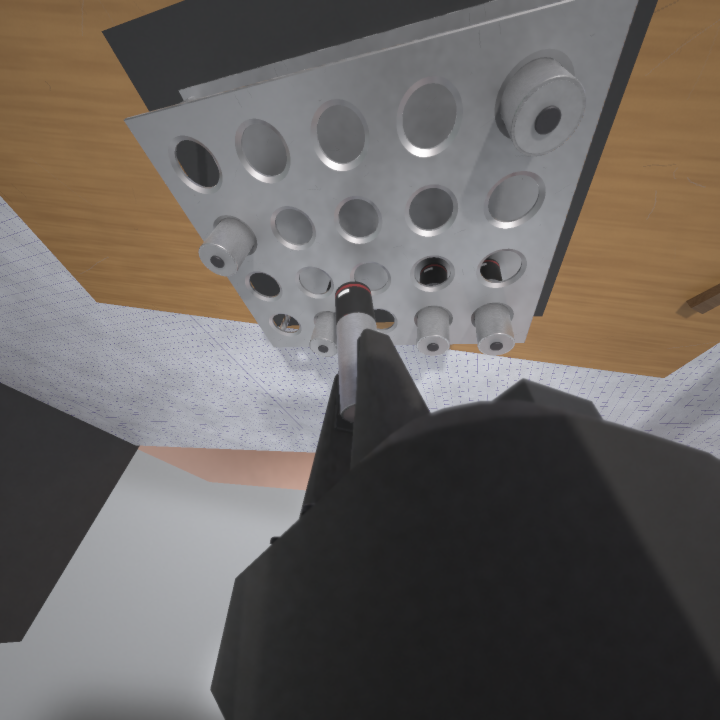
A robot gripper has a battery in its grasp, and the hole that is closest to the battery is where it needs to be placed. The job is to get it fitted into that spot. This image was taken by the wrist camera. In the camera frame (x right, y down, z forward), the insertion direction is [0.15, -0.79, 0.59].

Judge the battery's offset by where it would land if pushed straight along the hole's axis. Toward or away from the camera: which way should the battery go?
Away from the camera

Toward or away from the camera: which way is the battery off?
Toward the camera

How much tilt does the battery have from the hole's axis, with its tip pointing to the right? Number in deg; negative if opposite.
-13

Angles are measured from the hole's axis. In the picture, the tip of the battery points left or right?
left

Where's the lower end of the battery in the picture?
(353, 295)

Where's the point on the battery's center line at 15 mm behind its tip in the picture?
(355, 317)

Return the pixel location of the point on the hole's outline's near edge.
(373, 265)

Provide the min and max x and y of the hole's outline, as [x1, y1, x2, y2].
[353, 264, 387, 292]

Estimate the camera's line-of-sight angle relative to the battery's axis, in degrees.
42 degrees

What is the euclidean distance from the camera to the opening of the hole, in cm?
16.9 cm

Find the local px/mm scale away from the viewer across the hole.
1.5

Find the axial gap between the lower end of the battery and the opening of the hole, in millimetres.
18 mm

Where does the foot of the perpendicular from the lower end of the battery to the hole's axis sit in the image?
(365, 302)

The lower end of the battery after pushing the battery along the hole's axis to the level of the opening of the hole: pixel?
(358, 272)
